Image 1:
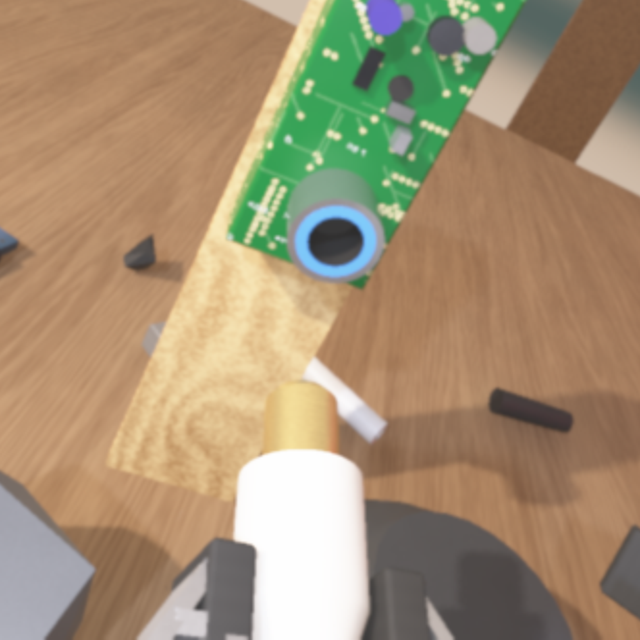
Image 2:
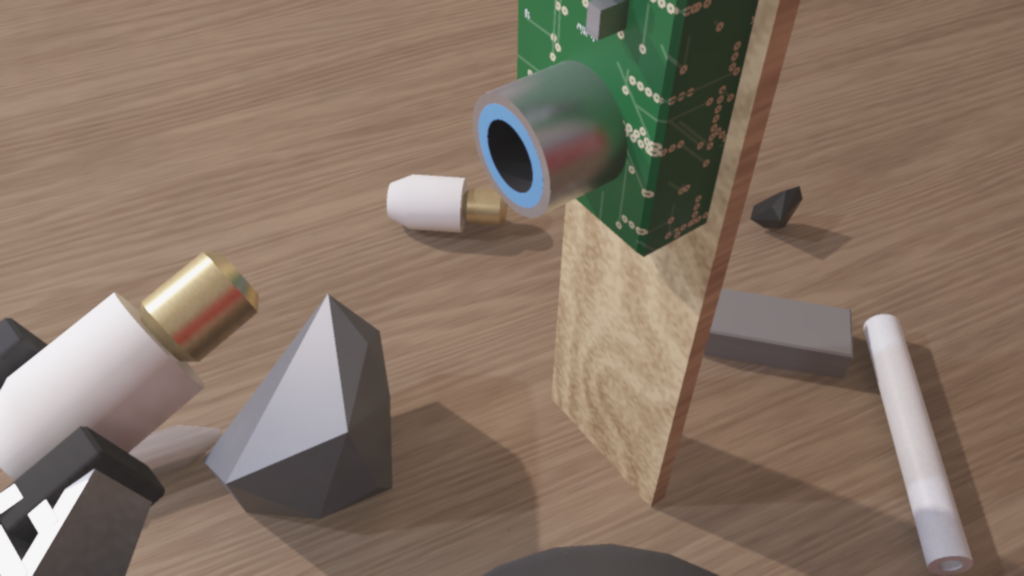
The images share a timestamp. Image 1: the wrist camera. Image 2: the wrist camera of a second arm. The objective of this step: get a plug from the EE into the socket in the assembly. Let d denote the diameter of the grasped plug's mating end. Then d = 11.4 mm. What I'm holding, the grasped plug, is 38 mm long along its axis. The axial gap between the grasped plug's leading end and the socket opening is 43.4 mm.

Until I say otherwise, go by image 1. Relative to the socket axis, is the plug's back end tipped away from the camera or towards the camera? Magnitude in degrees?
17 degrees away

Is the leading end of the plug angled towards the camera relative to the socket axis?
yes

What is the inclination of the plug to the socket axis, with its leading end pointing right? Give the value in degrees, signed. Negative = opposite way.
+1

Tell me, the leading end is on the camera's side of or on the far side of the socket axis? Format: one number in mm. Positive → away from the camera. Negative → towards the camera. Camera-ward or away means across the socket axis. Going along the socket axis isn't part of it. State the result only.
+2

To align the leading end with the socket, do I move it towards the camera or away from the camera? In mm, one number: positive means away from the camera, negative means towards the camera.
-2
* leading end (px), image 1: (301, 393)
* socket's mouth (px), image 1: (335, 242)
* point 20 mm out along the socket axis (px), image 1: (340, 296)
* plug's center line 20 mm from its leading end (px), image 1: (300, 523)
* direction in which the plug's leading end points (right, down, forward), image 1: [-0.02, -0.67, 0.74]
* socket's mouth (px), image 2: (509, 156)
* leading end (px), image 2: (240, 274)
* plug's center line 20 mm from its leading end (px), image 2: (125, 369)
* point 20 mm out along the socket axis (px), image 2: (398, 206)
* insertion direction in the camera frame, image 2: [0.81, -0.42, 0.40]
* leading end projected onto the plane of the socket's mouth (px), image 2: (489, 163)
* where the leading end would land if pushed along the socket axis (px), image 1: (302, 251)

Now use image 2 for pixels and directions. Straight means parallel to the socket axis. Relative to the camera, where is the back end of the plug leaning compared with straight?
Away from the camera
